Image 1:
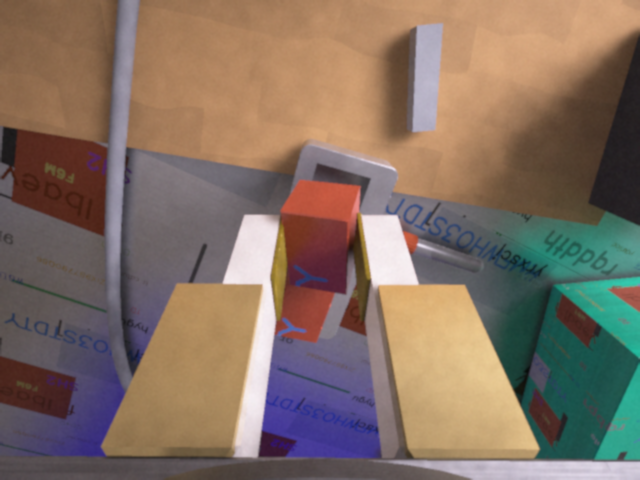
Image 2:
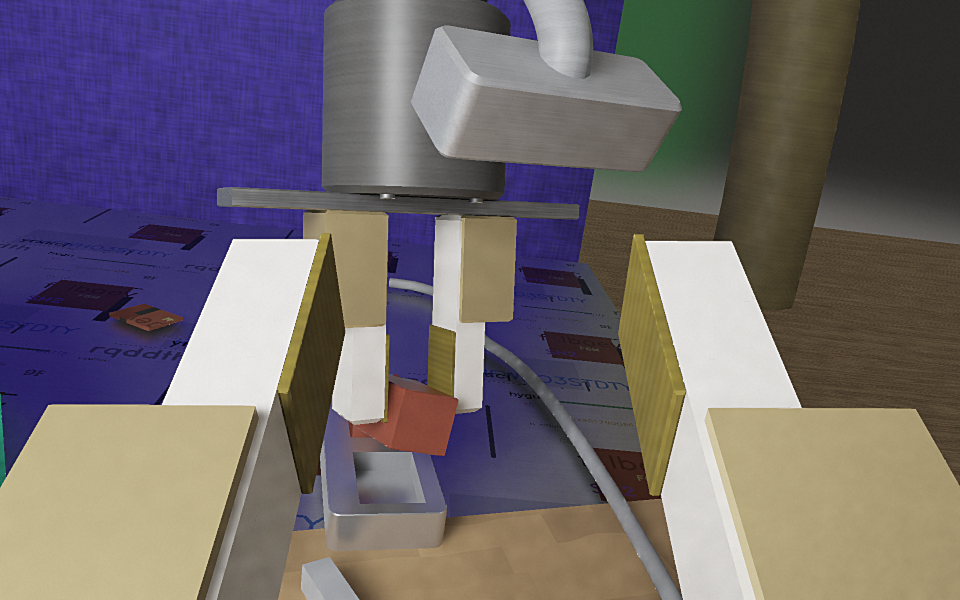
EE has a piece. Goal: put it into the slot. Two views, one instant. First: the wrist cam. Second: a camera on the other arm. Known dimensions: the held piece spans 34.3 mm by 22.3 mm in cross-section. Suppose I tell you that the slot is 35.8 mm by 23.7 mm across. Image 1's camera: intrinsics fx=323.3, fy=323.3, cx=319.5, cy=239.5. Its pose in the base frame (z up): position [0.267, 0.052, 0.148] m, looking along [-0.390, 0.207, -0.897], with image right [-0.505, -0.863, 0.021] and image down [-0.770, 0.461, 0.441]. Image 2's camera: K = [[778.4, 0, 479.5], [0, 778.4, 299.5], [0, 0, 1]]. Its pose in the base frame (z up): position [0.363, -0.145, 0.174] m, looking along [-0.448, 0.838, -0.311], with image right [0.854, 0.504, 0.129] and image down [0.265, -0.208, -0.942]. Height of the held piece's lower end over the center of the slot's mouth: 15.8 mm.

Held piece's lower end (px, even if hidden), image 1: (330, 220)
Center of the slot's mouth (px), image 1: (331, 209)
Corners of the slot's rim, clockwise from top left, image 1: (317, 162), (371, 178), (344, 250), (295, 238)
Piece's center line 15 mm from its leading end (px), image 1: (320, 244)
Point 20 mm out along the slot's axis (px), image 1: (334, 228)
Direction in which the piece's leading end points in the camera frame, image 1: [0.25, -0.62, 0.74]
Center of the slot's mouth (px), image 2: (387, 476)
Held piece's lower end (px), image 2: (396, 440)
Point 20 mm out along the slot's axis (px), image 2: (392, 429)
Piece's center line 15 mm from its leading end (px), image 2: (406, 401)
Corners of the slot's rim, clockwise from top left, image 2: (352, 452), (411, 452), (425, 502), (359, 503)
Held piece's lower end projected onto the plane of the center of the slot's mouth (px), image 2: (392, 477)
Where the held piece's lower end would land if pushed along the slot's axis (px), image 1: (328, 206)
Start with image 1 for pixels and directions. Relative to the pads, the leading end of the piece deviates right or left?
Right
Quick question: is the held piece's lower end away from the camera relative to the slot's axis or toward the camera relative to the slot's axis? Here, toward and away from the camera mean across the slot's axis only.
Toward
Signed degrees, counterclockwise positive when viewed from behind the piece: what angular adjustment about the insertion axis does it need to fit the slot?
-16
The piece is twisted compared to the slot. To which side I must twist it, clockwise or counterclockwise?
Clockwise
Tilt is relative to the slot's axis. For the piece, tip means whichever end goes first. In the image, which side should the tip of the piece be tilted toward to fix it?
Left
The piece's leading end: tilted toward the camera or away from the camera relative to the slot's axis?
Toward
